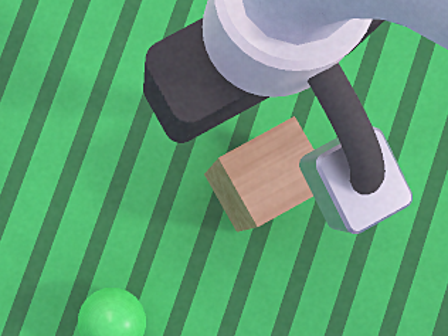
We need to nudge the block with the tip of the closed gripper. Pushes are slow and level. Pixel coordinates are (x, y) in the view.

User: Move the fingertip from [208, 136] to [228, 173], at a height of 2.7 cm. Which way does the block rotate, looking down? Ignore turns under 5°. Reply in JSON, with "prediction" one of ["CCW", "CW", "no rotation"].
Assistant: {"prediction": "CCW"}
